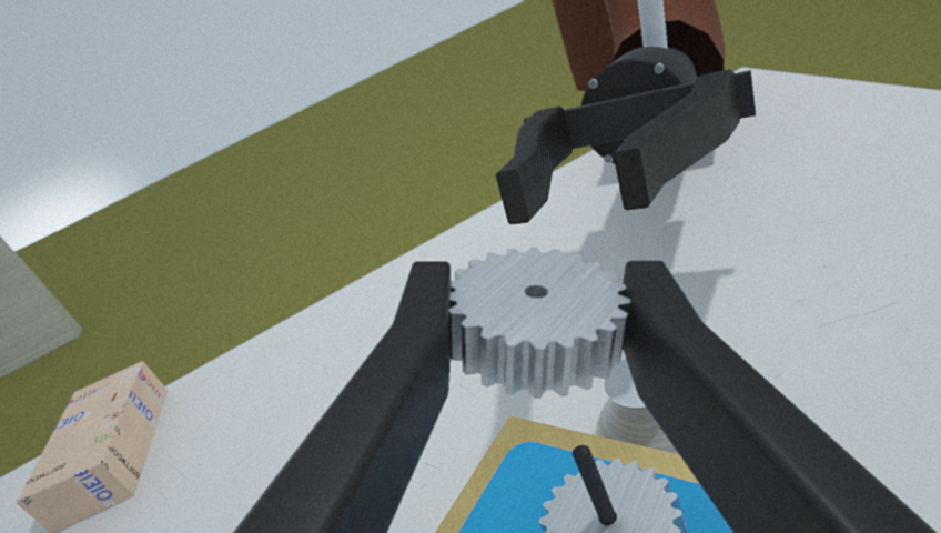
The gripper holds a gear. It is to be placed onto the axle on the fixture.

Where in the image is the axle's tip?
(581, 452)
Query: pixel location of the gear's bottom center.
(533, 337)
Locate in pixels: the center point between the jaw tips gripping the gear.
(536, 298)
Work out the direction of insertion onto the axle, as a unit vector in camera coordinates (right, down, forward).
[0.35, 0.80, 0.49]
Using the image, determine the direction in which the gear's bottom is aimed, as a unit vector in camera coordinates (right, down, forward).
[0.01, 0.86, 0.51]
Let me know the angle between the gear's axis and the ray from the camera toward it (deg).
53
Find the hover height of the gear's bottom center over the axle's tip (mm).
42.5
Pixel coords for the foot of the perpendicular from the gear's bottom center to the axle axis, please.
(534, 339)
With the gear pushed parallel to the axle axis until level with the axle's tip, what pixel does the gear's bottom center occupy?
(580, 450)
